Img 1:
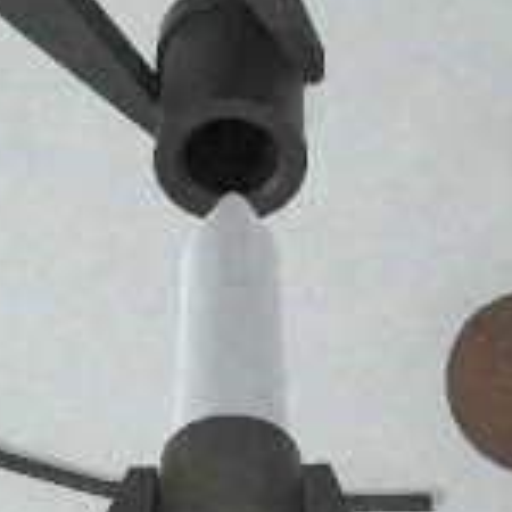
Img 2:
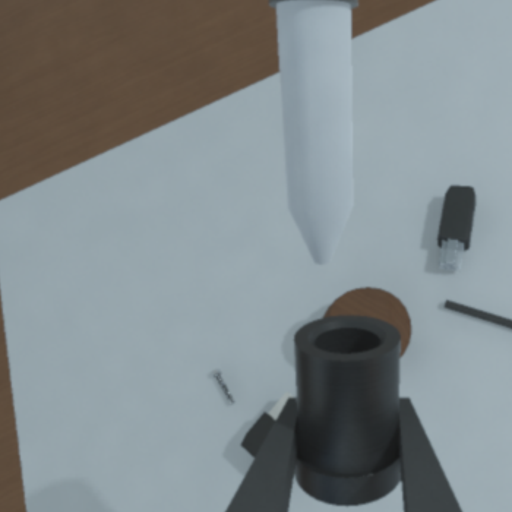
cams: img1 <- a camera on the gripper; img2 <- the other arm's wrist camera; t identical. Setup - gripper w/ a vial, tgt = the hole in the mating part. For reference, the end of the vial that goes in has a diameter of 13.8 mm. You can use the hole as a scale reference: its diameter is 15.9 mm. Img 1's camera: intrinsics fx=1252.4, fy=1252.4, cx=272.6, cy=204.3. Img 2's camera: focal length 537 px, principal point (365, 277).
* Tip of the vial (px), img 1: (233, 201)
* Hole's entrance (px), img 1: (230, 163)
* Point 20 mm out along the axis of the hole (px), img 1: (228, 240)
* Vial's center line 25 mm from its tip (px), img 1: (232, 316)
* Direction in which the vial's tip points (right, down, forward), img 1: [-0.02, -0.61, 0.79]
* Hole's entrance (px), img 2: (347, 335)
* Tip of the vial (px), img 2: (322, 262)
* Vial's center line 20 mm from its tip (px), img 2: (319, 168)
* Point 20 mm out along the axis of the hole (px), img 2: (346, 255)
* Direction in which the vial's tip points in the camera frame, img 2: [0.01, 0.95, 0.32]
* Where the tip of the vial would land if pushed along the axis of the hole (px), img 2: (324, 346)
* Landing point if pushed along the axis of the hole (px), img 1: (234, 125)

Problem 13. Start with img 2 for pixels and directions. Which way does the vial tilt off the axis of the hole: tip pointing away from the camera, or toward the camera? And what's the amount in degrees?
0°

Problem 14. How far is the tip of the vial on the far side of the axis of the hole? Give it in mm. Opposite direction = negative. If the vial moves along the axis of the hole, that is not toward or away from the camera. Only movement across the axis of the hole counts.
-5.4
